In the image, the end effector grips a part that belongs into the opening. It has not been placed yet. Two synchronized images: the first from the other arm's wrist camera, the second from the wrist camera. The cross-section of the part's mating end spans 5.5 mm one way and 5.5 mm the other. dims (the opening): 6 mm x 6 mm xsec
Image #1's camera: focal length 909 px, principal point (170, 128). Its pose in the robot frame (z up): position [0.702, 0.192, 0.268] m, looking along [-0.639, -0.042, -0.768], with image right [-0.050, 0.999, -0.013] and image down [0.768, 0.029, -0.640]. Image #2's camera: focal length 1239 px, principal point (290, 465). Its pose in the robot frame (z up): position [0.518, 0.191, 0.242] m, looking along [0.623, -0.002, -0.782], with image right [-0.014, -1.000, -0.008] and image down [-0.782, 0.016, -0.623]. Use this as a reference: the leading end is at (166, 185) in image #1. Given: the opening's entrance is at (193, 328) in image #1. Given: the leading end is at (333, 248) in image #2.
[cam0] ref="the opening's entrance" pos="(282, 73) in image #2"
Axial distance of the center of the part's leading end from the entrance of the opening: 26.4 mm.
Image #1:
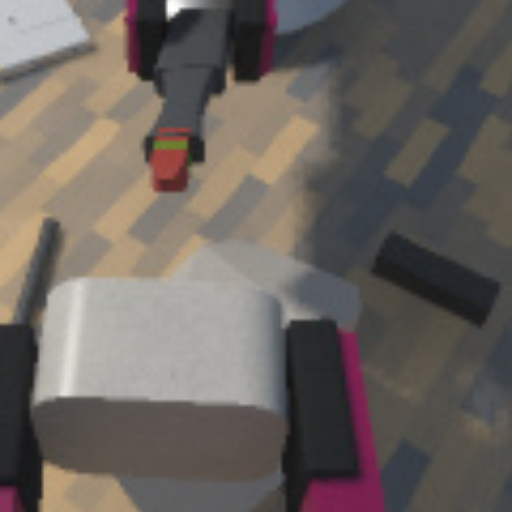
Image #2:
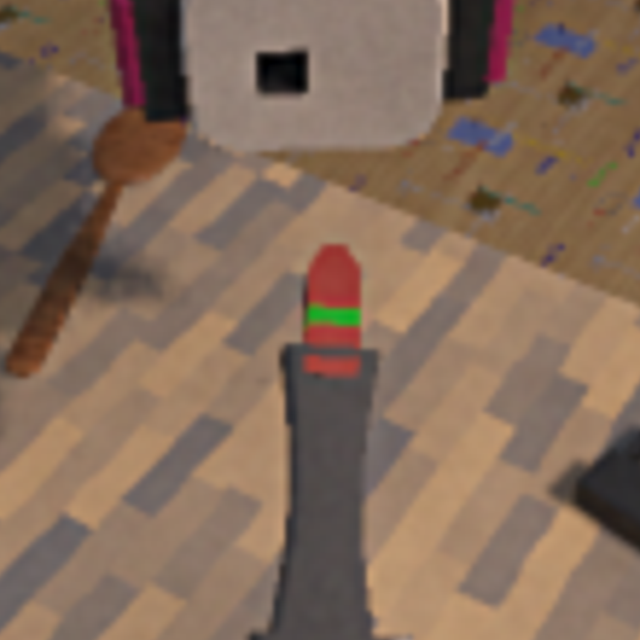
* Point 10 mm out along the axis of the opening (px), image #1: (195, 264)
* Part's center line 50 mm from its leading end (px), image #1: (193, 65)
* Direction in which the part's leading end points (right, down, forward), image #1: [-0.11, 0.44, -0.89]
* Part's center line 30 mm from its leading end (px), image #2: (324, 525)
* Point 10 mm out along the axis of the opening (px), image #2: (282, 126)
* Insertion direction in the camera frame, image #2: [-0.01, -0.79, 0.61]
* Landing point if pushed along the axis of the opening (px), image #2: (325, 97)
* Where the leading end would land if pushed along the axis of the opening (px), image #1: (156, 339)
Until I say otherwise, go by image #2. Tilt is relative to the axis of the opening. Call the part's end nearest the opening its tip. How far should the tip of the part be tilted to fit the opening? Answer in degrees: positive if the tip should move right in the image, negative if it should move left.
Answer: -3.8°
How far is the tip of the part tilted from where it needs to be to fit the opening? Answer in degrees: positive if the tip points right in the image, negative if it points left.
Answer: +3.8°
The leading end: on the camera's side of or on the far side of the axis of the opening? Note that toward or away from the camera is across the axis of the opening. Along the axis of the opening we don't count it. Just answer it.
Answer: Far side
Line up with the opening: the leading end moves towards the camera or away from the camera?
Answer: Towards
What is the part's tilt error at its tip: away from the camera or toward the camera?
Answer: The tip is off by 23.2° toward the camera.
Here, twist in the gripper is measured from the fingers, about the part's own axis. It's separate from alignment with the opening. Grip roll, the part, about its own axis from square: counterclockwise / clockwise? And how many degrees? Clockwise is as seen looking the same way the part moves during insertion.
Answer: Can't tell exactly from this view: somewhere between 18.0 degrees clockwise and 16.0 degrees counterclockwise. I'd look again from closer, or from another side.
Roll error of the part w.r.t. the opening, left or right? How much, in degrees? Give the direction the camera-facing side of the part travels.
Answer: Can't tell exactly from this view: probably between 1.0 degrees left and 33.0 degrees right. A closer look or another angle would help.
